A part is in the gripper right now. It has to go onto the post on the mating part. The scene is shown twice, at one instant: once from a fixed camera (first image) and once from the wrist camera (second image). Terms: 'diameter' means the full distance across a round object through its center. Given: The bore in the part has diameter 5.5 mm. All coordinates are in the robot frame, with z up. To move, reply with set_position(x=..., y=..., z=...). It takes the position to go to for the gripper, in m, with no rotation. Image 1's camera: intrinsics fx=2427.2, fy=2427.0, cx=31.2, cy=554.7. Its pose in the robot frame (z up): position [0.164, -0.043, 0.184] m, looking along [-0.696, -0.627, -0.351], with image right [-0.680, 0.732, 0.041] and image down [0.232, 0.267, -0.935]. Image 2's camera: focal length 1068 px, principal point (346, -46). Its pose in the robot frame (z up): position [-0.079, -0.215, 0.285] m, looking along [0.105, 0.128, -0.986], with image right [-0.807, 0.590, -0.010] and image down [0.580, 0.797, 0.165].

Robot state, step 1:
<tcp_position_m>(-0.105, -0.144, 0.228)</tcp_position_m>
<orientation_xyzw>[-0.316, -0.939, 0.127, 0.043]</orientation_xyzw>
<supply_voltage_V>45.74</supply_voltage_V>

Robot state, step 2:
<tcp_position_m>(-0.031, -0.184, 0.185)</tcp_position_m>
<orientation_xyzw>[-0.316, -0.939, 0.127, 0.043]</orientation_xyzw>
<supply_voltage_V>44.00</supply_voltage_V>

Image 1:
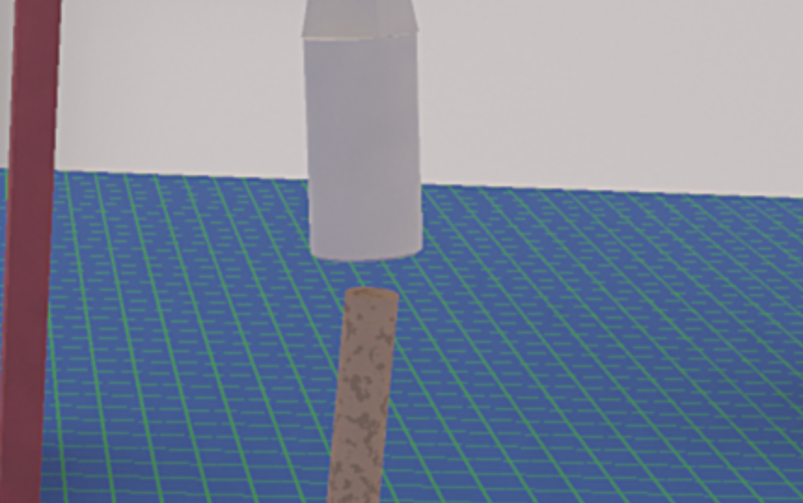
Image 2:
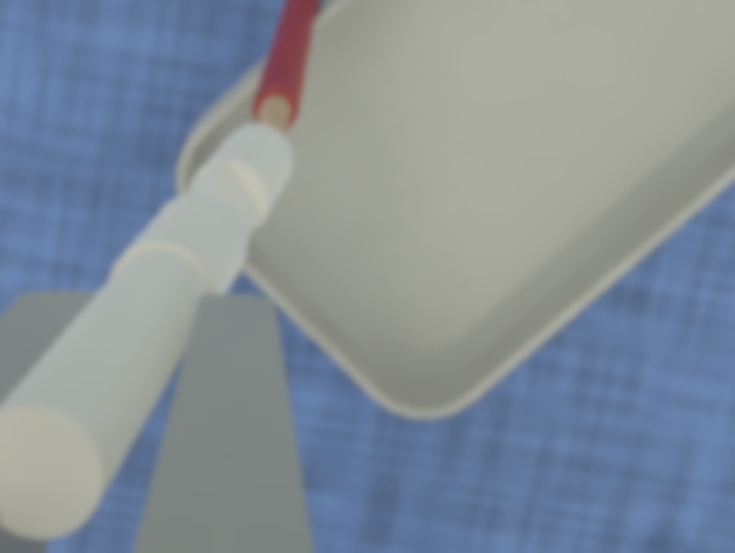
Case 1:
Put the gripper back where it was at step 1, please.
set_position(x=-0.105, y=-0.144, z=0.228)
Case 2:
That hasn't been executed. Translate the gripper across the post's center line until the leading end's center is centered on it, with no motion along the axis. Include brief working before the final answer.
Now at (-0.031, -0.184, 0.185)
Move by (0.000, 0.001, 0.000)
x: -0.031 + 0.000 = -0.031
y: -0.184 + 0.001 = -0.183
z: 0.185 + 0.000 = 0.185
=> set_position(x=-0.031, y=-0.183, z=0.185)
